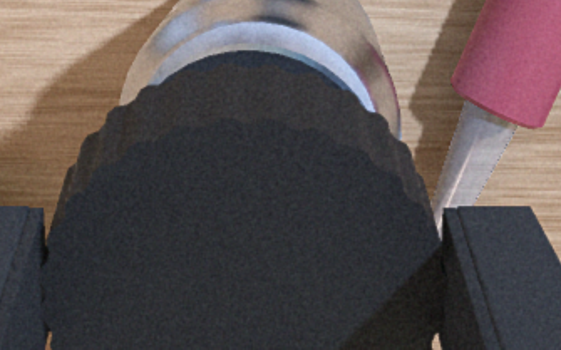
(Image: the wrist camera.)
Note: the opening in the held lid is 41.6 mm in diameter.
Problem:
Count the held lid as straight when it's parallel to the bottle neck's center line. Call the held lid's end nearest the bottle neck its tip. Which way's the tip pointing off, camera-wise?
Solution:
Toward the camera.
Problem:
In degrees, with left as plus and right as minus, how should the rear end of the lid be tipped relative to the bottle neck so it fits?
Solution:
+6°
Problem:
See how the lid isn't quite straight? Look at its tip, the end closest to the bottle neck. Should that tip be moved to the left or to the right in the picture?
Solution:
Right
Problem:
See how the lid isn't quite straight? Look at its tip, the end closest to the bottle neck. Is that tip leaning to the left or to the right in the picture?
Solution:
Left
